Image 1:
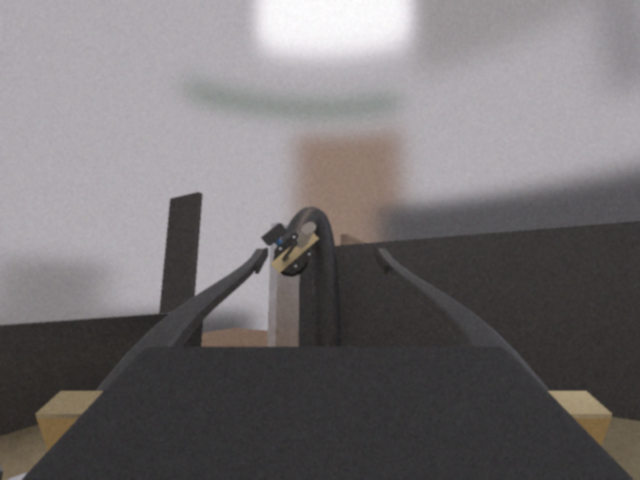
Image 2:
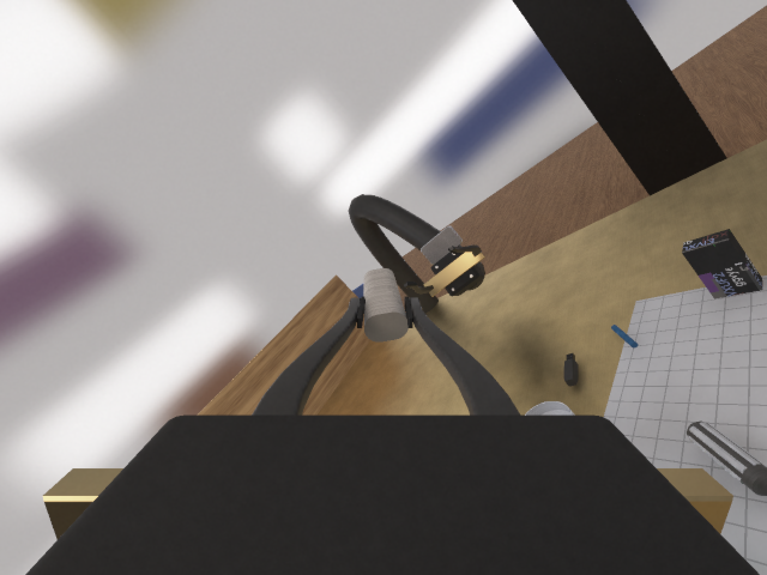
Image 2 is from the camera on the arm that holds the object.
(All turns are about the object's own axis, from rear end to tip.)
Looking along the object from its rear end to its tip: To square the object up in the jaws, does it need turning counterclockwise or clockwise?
Clockwise

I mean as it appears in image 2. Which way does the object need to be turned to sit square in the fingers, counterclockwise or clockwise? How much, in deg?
8.9 degrees clockwise

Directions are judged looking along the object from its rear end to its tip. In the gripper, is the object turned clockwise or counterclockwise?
Counterclockwise

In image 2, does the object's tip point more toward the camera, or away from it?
Away
